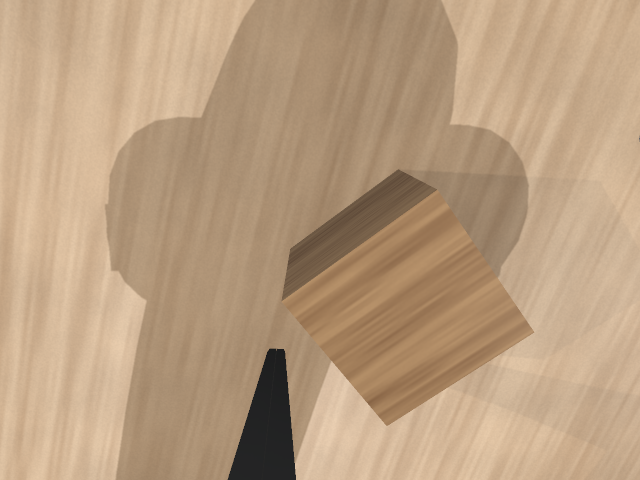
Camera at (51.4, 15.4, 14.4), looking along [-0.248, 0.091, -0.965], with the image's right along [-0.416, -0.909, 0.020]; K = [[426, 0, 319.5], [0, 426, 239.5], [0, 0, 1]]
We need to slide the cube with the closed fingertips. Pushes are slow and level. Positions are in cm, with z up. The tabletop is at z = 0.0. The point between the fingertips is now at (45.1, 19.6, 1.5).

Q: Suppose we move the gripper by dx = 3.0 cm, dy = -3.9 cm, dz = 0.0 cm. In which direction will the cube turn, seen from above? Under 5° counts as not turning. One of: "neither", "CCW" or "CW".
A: CW

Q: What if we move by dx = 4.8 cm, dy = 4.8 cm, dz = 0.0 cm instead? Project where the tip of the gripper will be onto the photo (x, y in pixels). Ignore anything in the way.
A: (76, 287)

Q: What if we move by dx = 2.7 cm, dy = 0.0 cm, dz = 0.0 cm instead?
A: (239, 284)

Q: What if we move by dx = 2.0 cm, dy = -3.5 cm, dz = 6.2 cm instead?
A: (374, 367)

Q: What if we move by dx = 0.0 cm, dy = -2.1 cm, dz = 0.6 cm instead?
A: (334, 336)
